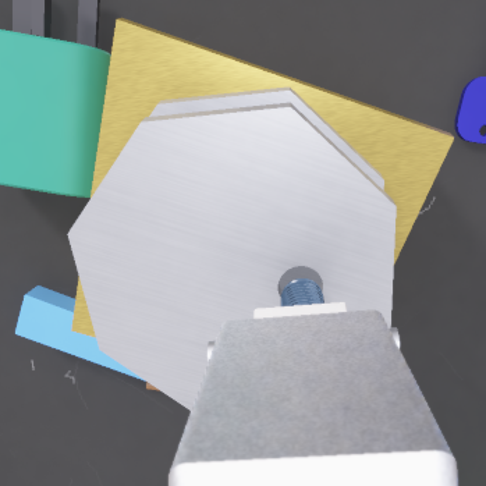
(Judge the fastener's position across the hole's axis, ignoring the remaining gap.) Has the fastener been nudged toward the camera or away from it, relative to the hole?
Away from it
